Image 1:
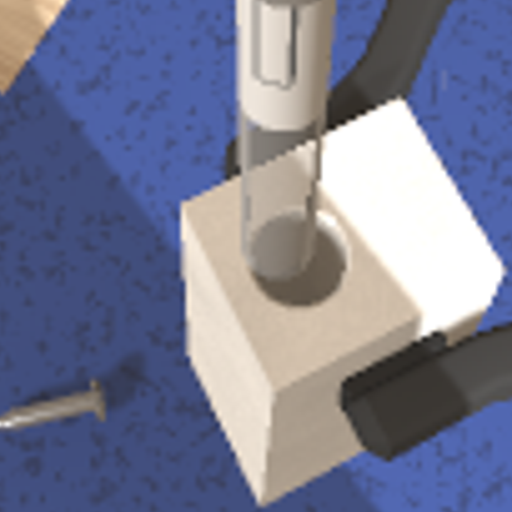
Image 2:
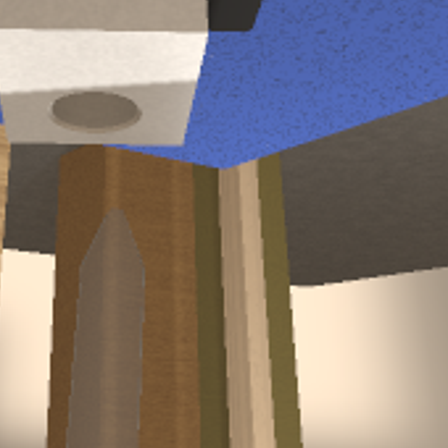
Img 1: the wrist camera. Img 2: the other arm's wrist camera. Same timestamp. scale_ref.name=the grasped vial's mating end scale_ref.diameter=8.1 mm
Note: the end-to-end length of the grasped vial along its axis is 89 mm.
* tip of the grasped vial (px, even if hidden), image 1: [276, 267]
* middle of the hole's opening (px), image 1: [299, 256]
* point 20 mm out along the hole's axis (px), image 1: [306, 198]
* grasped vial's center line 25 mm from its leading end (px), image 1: [280, 176]
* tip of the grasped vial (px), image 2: [116, 211]
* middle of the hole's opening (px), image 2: [94, 113]
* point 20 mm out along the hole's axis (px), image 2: [91, 263]
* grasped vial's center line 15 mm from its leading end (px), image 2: [109, 331]
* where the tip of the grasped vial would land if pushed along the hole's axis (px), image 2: [116, 129]
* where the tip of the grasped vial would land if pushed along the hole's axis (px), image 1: [273, 298]
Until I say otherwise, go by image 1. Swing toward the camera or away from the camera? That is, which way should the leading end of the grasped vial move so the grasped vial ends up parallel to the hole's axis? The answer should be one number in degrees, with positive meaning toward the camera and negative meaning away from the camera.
-3
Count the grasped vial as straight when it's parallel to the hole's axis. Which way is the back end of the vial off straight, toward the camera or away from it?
Away from the camera, by 3°.
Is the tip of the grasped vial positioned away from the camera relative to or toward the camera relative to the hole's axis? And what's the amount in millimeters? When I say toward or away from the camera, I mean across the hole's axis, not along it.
toward, 5.4 mm
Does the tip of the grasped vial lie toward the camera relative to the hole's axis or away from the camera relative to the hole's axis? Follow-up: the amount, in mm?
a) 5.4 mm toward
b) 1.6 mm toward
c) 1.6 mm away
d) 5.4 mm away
a
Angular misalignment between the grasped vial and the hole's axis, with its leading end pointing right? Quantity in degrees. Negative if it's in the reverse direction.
1
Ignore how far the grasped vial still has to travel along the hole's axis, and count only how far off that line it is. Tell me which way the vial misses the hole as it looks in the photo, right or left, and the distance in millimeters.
Left, 2.5 millimeters
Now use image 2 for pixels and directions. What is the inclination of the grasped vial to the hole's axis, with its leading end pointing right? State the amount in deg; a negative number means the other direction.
3
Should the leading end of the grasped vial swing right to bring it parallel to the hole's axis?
no
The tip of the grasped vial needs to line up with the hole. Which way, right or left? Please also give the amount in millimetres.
left, 3.0 mm
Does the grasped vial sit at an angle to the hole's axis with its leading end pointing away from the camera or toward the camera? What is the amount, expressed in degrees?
away, 1°
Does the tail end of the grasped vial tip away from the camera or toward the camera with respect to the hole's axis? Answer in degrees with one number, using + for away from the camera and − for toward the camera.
-1
